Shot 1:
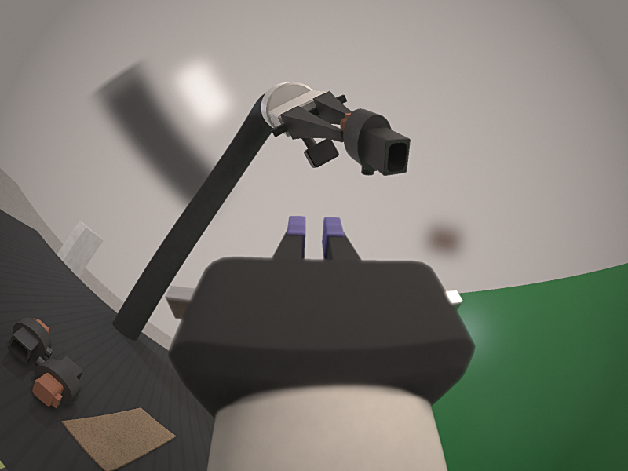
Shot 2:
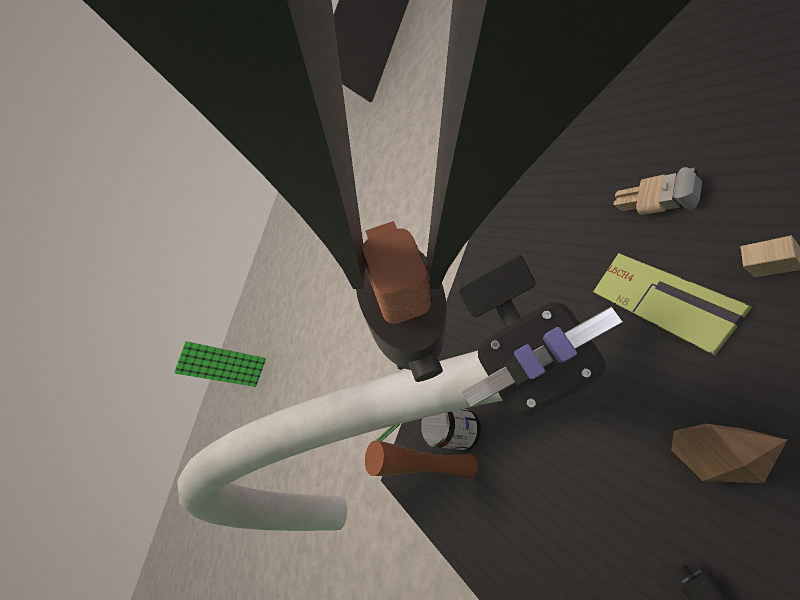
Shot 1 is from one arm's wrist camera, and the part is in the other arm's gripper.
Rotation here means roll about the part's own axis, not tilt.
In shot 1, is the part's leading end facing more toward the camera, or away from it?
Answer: Toward
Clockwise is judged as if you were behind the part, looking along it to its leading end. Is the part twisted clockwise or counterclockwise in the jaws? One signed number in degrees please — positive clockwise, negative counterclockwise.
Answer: -19
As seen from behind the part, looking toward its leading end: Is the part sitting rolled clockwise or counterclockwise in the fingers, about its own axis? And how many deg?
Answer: Counterclockwise, 19 degrees
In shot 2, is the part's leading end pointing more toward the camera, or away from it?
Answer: Away
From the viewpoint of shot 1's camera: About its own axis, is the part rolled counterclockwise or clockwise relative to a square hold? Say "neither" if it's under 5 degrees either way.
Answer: Clockwise
